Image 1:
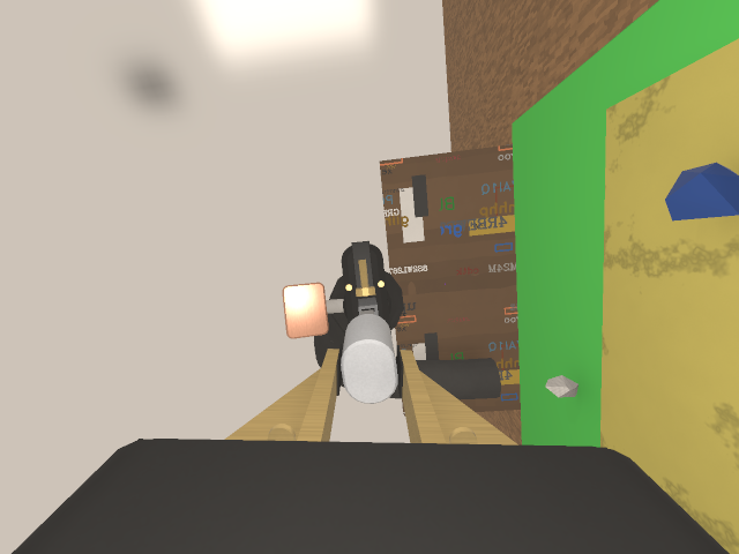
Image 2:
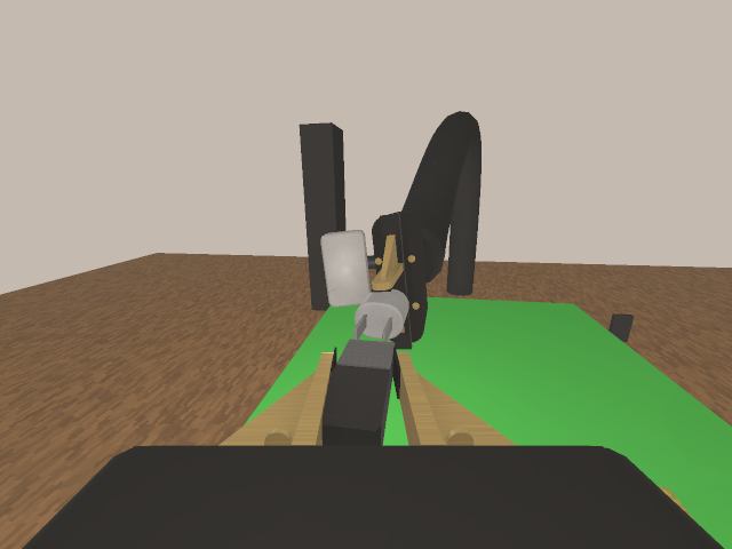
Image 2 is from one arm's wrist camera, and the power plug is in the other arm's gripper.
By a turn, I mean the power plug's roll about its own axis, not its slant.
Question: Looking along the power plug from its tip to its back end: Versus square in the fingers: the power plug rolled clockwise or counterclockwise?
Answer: clockwise

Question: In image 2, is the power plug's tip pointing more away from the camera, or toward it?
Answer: toward

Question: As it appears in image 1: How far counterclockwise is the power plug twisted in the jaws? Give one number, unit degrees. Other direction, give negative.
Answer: 8
